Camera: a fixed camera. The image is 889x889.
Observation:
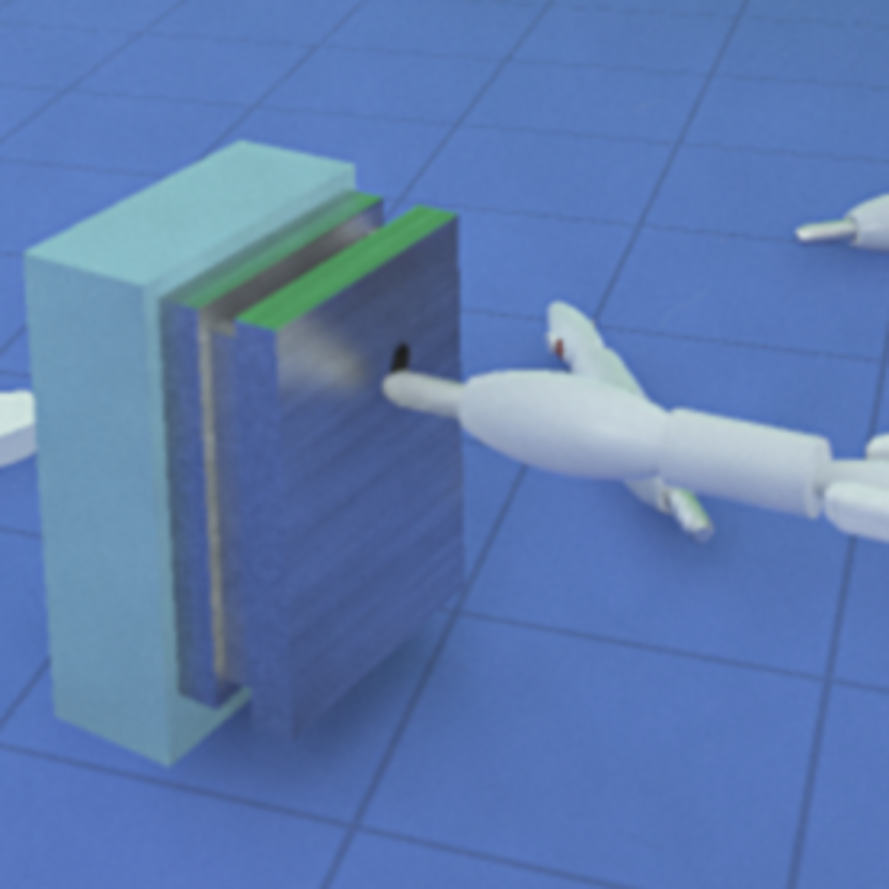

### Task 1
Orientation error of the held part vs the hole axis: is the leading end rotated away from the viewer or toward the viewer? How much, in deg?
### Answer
1 degree toward
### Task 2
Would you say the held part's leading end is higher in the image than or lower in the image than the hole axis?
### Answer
Lower
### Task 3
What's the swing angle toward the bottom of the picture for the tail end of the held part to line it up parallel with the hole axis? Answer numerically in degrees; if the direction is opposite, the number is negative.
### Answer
3
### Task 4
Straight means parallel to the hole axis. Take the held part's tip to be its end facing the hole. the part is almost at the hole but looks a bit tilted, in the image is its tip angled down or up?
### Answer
its tip is angled down.
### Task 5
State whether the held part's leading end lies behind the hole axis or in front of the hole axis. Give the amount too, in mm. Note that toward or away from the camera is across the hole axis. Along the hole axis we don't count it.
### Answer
4.9 mm in front
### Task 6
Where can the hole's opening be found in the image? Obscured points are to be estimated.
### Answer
[400, 361]
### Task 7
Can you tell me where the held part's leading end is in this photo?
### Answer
[388, 385]
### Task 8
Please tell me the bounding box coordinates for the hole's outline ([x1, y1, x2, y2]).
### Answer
[391, 343, 410, 379]
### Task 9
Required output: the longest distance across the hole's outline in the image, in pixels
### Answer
37
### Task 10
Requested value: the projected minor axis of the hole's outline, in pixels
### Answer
18
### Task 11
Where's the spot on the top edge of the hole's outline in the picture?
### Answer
[405, 343]
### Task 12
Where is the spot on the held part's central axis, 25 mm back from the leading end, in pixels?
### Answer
[575, 426]
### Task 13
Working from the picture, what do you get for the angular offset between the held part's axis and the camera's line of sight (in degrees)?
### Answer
63
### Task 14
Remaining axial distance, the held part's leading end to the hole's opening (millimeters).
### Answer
1.7 mm
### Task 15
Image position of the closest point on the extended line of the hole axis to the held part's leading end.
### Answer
[412, 364]
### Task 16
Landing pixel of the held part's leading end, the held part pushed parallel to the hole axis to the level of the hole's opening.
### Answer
[376, 382]
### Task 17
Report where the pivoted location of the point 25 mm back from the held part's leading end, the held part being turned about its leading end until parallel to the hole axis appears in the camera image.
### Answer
[571, 437]
